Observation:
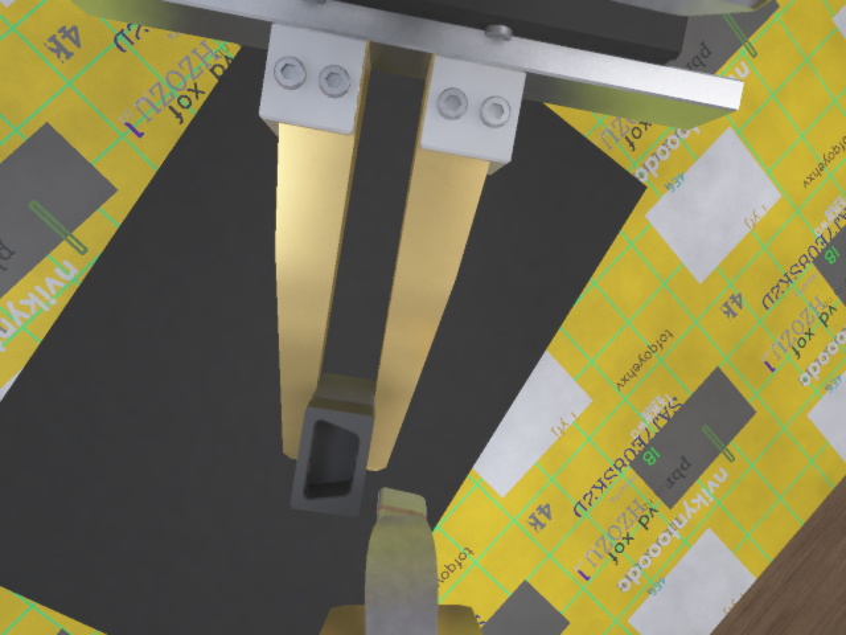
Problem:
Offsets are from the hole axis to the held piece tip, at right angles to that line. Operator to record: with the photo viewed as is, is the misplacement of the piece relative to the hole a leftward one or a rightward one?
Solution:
Rightward
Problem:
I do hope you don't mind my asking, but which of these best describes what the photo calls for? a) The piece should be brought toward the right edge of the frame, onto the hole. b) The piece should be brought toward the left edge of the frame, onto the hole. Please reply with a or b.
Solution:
b
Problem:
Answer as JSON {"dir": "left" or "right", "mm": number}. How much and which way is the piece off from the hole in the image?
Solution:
{"dir": "right", "mm": 11.9}
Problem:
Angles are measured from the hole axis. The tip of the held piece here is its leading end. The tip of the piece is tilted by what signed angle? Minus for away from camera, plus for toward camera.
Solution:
+13°
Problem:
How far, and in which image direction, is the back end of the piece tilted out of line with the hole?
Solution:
2° to the left
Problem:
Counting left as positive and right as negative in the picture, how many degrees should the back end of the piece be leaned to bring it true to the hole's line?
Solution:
-2°
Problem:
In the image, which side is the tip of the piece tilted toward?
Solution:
Right
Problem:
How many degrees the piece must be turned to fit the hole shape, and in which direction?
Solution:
9° clockwise
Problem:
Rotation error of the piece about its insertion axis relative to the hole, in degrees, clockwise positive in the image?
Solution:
-9
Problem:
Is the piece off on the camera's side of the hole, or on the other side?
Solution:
the other side
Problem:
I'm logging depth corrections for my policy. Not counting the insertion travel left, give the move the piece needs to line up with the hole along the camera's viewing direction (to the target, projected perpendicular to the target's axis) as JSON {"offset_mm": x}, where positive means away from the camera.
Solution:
{"offset_mm": -7.7}
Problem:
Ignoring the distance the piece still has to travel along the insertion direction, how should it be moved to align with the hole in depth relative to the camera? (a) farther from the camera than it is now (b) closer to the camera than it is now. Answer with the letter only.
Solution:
b
